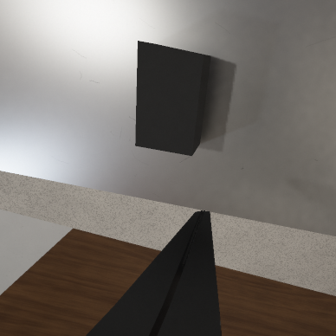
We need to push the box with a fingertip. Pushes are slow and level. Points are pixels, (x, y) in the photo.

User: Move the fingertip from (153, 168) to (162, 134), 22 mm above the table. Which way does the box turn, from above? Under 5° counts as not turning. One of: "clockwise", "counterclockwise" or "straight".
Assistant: straight
